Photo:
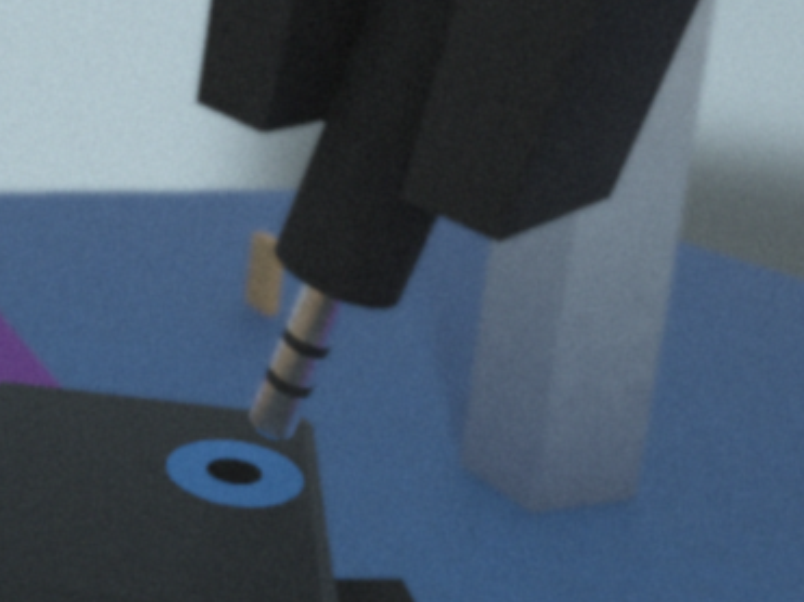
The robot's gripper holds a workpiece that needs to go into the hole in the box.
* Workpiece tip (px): [268, 428]
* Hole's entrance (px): [234, 471]
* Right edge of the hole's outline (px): [262, 475]
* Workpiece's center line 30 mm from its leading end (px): [424, 67]
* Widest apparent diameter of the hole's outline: 57 px
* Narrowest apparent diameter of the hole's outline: 26 px
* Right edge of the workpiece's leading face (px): [284, 434]
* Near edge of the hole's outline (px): [232, 485]
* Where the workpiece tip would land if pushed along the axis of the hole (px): [266, 468]
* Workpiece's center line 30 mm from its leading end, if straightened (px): [296, 34]
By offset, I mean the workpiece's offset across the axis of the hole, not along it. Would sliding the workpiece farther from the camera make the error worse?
Yes
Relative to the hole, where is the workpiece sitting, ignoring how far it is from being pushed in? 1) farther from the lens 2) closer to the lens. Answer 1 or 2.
1
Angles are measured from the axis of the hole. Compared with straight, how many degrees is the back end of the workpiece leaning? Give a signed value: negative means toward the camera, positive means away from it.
-8°
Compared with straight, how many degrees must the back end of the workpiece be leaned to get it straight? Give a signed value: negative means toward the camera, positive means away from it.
+8°
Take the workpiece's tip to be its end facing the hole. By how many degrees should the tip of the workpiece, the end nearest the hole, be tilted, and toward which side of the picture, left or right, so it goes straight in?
16° to the right
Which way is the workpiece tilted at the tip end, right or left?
Left
